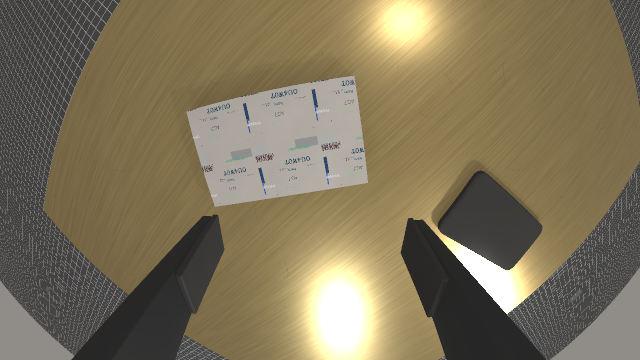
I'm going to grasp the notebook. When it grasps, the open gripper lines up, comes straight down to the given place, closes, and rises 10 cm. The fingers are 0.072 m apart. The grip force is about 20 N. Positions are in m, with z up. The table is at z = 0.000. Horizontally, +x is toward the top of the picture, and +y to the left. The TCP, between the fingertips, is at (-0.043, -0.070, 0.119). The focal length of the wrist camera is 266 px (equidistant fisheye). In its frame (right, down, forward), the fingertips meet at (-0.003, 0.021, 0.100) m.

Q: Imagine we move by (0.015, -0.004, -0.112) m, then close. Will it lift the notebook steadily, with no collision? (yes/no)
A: no

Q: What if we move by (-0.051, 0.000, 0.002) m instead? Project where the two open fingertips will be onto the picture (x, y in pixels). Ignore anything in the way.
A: (242, 319) and (386, 320)

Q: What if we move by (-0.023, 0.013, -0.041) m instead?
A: (228, 226) and (354, 230)

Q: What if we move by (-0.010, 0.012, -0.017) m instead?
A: (212, 229) and (364, 233)

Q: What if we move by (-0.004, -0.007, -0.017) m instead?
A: (249, 219) and (407, 221)

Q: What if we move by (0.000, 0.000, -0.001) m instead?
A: (222, 231) and (402, 234)

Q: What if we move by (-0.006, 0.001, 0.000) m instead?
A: (221, 245) and (398, 248)

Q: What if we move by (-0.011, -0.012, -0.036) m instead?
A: (267, 213) and (402, 214)

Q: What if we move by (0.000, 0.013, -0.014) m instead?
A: (205, 214) and (367, 219)
